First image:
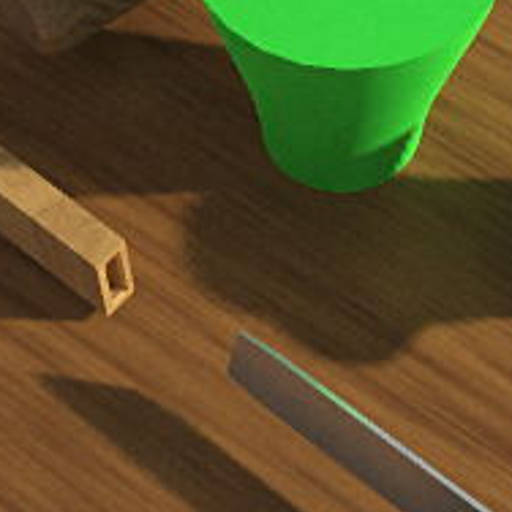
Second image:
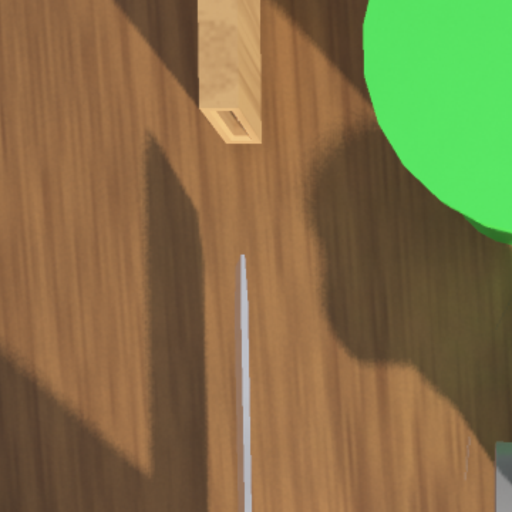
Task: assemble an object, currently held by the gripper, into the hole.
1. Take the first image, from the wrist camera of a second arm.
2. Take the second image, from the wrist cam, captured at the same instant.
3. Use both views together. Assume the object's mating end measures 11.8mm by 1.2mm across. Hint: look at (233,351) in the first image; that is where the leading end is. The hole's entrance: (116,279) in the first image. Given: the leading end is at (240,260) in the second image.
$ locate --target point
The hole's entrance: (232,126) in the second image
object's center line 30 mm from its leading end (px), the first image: (381,463)
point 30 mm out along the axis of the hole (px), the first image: (254,386)
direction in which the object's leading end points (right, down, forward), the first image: [-0.76, -0.58, 0.31]
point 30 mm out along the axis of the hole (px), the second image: (234,295)
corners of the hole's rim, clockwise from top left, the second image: (214,112), (229,112), (248,139), (234,139)
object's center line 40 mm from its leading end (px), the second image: (244,486)
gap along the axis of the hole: 24.3 mm
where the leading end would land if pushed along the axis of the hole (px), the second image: (238,121)
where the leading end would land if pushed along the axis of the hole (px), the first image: (121,265)
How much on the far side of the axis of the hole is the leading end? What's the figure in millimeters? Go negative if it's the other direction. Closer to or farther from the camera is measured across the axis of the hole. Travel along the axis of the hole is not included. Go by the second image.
-2.6
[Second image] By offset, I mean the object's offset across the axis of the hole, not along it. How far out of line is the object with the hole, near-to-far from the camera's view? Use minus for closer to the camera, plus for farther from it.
-2.6 mm
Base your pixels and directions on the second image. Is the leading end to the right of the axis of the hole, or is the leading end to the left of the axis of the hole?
right
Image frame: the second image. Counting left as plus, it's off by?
-1.1 mm
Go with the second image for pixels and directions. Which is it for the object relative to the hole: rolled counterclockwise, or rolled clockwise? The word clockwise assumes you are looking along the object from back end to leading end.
clockwise
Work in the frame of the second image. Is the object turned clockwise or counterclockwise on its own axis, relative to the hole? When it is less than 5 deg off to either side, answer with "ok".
clockwise
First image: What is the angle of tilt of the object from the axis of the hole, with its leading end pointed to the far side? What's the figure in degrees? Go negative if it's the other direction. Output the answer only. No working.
-0.1
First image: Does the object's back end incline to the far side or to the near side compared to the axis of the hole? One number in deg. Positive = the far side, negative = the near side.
0.1
